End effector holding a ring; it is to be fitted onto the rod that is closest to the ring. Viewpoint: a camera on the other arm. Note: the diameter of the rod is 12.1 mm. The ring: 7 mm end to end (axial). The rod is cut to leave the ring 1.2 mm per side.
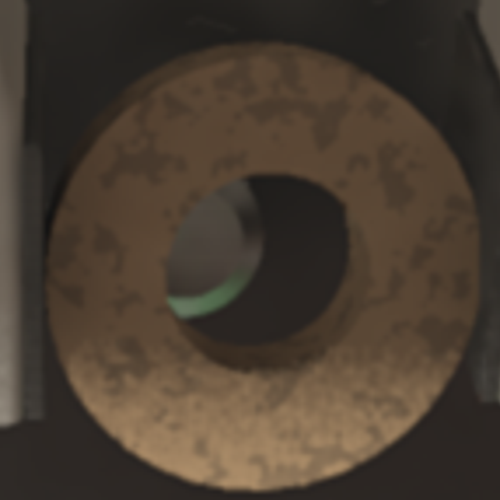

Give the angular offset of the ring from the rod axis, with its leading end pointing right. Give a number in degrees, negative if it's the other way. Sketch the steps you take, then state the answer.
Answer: Leading end at (254, 250)
10 mm back along its center line: (275, 284)
If it were straight, that would be at (270, 285)
The difference has a component of 5.6 px right
At about 14.57 px/mm, that's 5.6 / 14.57 = 0.4 mm
Its back end leans asin(0.4 / 10) = 2° that way, so its leading end points left
Final answer: -2

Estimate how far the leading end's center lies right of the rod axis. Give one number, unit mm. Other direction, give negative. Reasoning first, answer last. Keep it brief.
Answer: Leading end at (254, 250), rod at (185, 242)
Gap along the axis ≈ 2.3 mm
Pushed straight on, it lands at (250, 242)
Its miss has a component of 65.5 px right
Scale that way ≈ 13.43 px/mm
Offset = 65.5 / 13.43 = 4.9 mm
Final answer: 4.9
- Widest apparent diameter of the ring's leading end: 422 px
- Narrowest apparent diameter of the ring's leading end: 401 px
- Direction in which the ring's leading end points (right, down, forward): [-0.20, -0.09, 0.98]
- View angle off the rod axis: 14°
